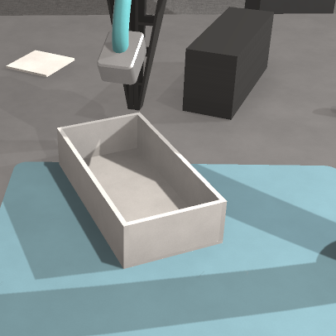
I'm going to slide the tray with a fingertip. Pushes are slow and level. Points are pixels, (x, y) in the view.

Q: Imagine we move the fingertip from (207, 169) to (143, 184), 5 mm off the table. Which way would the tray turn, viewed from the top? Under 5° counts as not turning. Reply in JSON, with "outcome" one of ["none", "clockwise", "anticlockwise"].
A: {"outcome": "anticlockwise"}
